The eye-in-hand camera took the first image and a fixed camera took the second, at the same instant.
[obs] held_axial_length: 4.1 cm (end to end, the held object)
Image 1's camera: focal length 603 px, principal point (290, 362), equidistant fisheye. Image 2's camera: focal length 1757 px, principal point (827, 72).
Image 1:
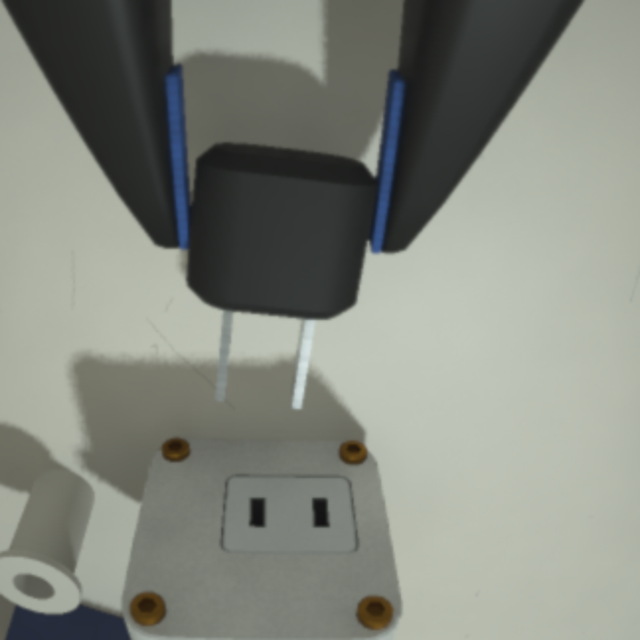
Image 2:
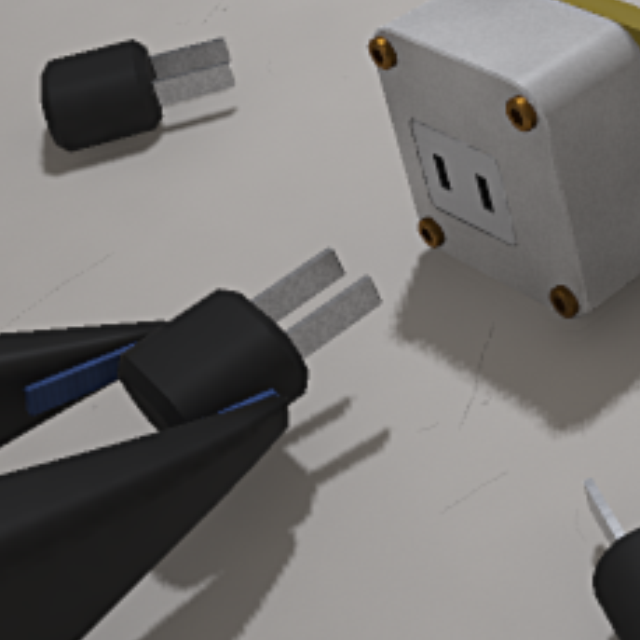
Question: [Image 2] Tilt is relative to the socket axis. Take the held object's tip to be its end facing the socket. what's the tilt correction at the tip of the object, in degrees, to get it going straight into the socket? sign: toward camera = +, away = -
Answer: -9°

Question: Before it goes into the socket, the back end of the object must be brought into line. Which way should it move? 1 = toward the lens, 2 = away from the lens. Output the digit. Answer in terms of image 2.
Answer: 1

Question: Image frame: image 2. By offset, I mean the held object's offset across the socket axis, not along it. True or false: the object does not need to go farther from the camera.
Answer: False

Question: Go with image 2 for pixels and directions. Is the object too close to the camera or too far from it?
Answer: Too close

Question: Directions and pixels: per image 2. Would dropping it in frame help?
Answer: No

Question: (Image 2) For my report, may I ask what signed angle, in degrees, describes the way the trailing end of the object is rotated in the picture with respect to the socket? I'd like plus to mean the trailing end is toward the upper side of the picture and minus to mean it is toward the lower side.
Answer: -2°

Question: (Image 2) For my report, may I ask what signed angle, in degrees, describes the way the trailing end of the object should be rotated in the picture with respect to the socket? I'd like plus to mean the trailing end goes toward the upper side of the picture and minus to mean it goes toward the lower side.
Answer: +2°

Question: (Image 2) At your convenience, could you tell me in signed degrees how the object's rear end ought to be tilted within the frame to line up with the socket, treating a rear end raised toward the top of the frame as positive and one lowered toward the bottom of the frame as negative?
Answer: +2°
